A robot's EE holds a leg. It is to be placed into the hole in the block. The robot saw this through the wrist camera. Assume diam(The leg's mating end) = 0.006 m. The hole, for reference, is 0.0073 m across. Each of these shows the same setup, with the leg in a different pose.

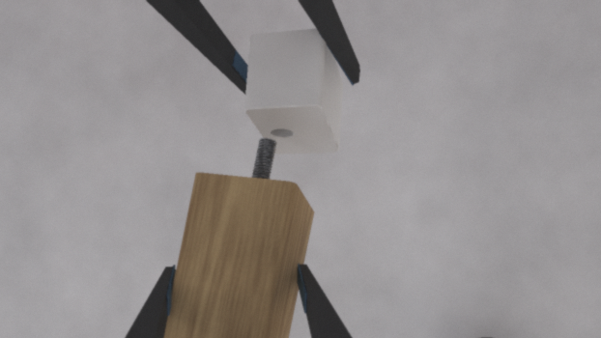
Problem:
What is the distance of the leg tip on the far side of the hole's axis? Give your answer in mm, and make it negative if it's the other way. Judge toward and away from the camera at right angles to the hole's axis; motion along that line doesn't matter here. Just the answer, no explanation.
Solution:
-4

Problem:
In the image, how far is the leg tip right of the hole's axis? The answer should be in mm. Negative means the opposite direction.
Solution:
-4

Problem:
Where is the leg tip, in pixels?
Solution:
x=268, y=141

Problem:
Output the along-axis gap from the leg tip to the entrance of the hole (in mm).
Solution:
4

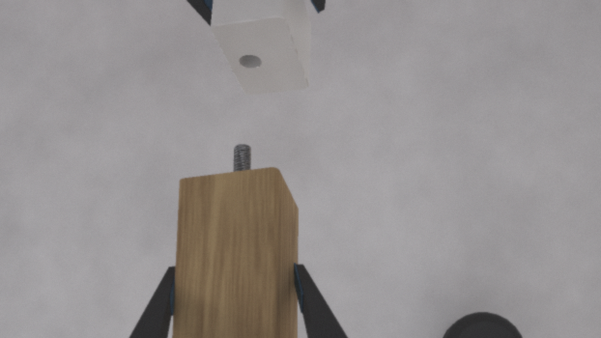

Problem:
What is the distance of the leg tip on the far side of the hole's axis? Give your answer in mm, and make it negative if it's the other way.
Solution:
11

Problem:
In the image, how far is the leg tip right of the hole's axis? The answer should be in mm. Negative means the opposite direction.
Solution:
0

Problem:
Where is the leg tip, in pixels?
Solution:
x=242, y=147

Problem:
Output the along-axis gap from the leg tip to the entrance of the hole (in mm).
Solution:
26

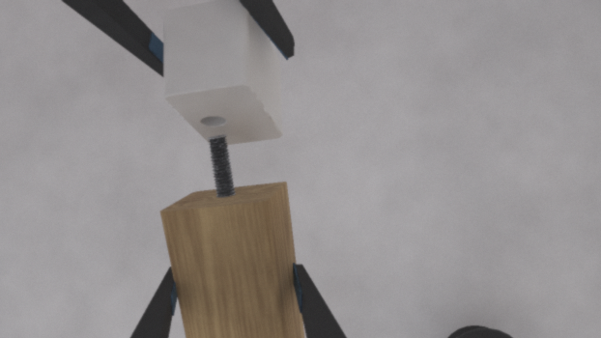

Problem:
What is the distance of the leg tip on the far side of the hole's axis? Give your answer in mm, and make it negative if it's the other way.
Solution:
3

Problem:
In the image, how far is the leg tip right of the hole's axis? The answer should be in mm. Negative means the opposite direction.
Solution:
1

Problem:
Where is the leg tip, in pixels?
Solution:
x=216, y=136

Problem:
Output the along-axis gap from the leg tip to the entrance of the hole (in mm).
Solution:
3
